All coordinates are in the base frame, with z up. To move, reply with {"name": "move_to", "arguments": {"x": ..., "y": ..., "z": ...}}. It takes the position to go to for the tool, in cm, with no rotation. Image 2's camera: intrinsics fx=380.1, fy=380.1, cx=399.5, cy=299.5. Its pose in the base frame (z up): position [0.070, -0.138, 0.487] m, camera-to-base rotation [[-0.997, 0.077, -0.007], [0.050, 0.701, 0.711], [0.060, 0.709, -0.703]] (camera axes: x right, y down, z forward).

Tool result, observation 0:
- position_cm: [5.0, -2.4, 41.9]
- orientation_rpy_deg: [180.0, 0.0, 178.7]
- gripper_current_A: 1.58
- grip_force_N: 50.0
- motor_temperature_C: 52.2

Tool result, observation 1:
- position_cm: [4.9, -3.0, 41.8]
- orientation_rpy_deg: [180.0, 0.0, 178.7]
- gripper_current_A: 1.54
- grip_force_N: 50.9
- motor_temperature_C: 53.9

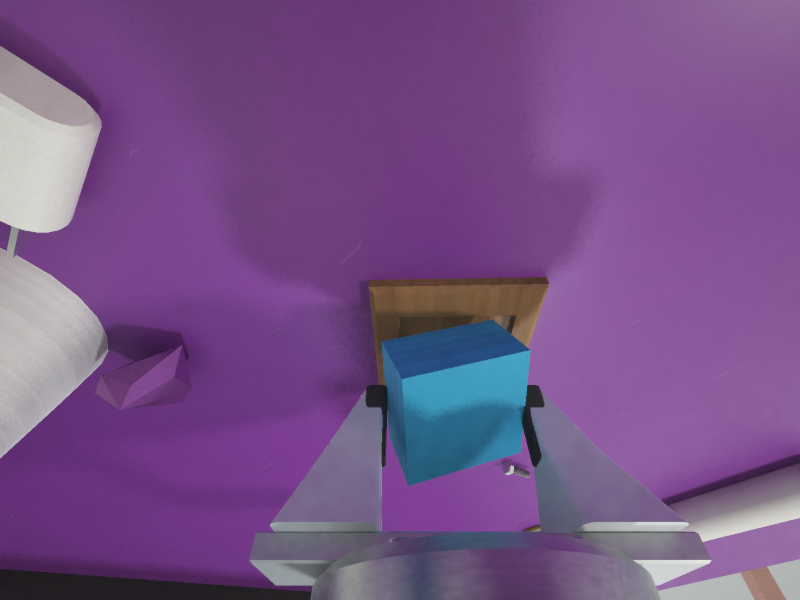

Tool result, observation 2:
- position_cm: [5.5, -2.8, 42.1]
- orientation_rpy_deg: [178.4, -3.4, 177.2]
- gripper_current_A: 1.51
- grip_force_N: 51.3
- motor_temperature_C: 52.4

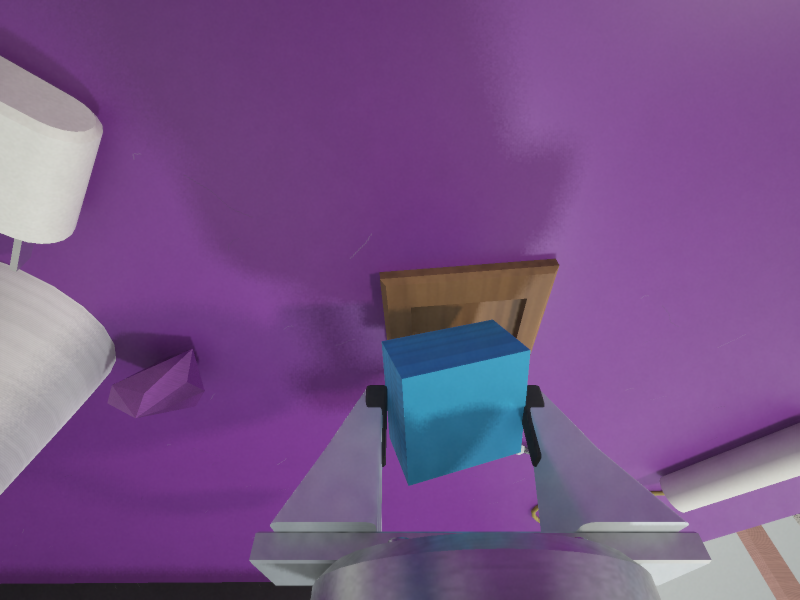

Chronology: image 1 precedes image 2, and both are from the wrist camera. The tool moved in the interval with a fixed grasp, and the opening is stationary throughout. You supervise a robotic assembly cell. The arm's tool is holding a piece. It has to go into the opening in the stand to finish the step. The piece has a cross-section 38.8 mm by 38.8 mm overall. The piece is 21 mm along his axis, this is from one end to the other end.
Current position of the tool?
[5.5, -2.8, 42.1]
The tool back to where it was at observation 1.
{"name": "move_to", "arguments": {"x": 4.9, "y": -3.0, "z": 41.8}}
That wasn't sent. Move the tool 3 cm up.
{"name": "move_to", "arguments": {"x": 5.5, "y": -2.8, "z": 45.1}}
